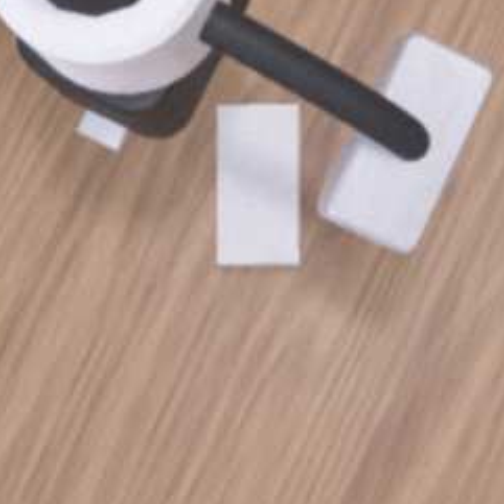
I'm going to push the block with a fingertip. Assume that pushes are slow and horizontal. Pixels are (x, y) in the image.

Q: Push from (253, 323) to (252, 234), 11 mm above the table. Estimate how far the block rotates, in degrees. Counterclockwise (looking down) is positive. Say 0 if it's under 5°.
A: 0
